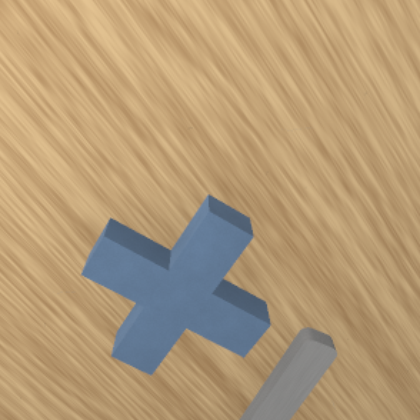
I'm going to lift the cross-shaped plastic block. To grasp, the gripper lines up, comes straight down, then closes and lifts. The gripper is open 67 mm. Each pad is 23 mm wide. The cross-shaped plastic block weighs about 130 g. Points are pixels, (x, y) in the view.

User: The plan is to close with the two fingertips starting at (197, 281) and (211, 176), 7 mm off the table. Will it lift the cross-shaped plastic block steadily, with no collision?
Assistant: No
